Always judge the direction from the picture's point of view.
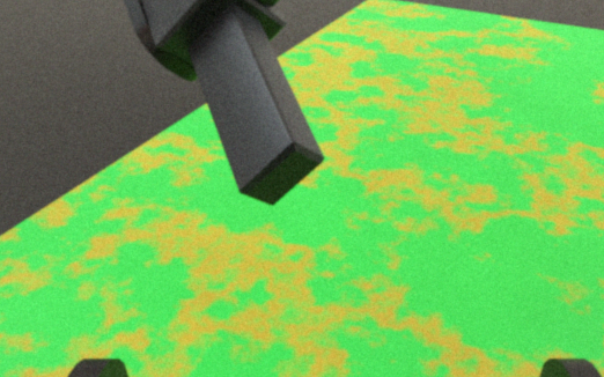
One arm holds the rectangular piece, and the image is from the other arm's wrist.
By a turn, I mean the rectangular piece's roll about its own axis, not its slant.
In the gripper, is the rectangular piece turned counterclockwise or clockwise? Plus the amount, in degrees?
4 deg counterclockwise
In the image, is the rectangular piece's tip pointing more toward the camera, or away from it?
Toward
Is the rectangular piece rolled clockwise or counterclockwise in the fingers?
Counterclockwise
